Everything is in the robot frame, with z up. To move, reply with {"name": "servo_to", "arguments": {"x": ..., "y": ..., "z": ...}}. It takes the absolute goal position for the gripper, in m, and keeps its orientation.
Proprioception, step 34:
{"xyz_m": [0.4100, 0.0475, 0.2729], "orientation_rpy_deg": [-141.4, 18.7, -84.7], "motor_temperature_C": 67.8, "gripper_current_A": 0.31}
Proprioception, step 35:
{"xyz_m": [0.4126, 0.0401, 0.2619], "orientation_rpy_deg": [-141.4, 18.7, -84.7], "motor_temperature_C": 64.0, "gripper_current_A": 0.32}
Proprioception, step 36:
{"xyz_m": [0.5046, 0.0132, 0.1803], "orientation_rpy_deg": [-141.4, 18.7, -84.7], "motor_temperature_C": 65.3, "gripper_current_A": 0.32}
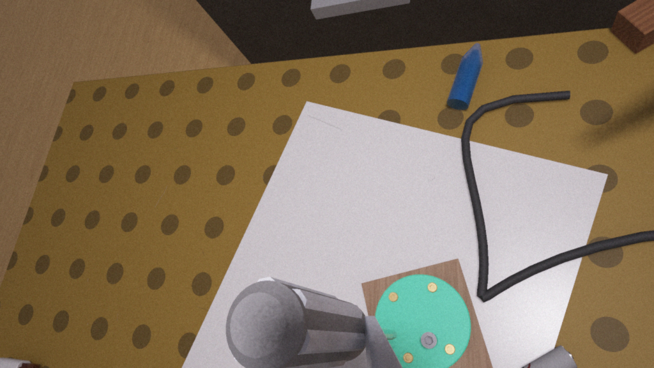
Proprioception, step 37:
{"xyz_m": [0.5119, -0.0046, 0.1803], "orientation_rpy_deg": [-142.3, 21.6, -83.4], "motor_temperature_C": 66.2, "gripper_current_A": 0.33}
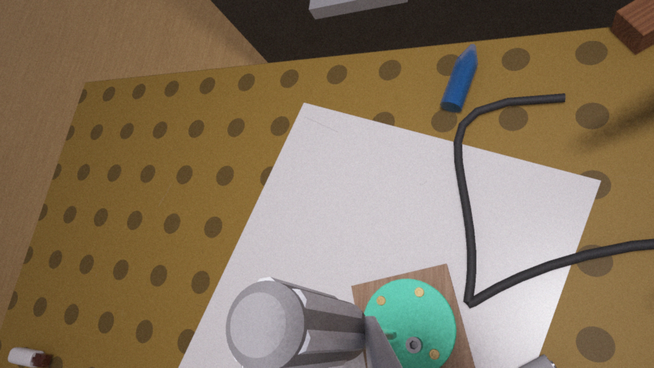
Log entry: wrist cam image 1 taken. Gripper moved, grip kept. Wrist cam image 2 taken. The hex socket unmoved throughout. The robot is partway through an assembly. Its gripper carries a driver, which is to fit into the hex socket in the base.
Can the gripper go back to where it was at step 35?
{"name": "servo_to", "arguments": {"x": 0.4126, "y": 0.0401, "z": 0.2619}}
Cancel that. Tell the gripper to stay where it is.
{"name": "servo_to", "arguments": {"x": 0.5119, "y": -0.0046, "z": 0.1803}}
